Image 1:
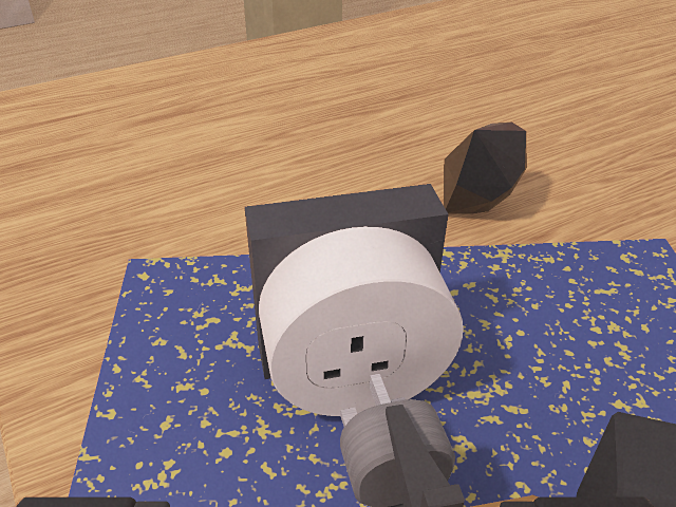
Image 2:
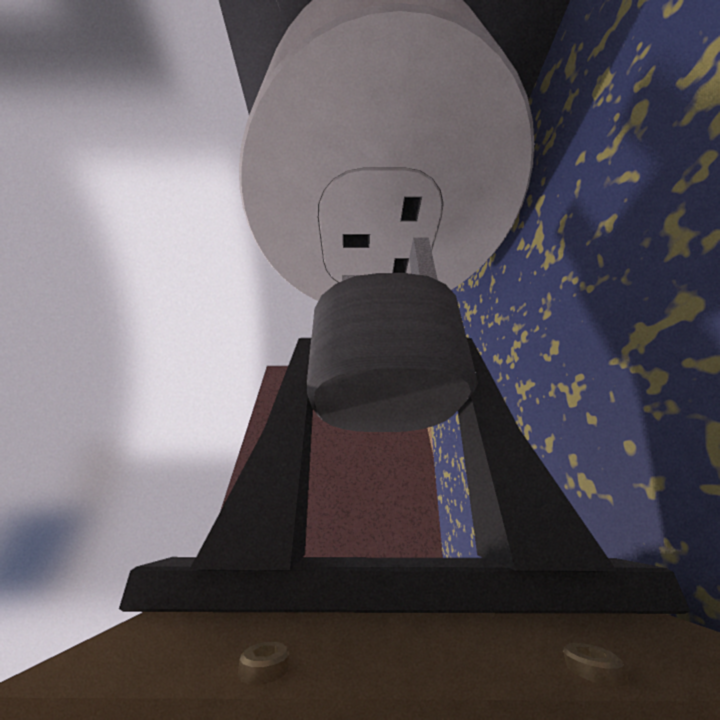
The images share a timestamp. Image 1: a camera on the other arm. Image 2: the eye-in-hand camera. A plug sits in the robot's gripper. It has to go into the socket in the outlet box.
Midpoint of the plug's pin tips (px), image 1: (373,391)
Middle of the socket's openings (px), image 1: (356,356)
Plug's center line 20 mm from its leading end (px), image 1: (388,430)
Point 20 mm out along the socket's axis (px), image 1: (368,391)
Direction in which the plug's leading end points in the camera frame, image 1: [-0.25, -0.63, 0.74]
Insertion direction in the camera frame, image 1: [-0.21, -0.64, 0.74]
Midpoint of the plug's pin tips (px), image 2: (379,279)
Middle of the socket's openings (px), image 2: (377,241)
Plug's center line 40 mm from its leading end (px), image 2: (387,399)
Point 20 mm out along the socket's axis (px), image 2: (380,283)
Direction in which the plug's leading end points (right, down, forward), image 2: [0.00, -0.87, 0.49]
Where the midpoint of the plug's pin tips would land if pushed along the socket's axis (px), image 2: (377,235)
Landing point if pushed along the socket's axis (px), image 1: (361,354)
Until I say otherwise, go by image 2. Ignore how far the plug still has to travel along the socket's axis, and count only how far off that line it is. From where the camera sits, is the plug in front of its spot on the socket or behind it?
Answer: in front
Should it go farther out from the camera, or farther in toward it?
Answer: Farther out from the camera, 2.2 mm.
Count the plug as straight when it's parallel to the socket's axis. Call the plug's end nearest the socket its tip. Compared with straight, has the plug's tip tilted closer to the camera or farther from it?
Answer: Farther from the camera.
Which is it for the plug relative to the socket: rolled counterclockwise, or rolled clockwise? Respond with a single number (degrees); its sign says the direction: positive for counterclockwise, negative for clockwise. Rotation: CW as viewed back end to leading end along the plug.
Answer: 0
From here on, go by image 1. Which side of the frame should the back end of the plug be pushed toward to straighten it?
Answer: Left
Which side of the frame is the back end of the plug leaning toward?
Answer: Right
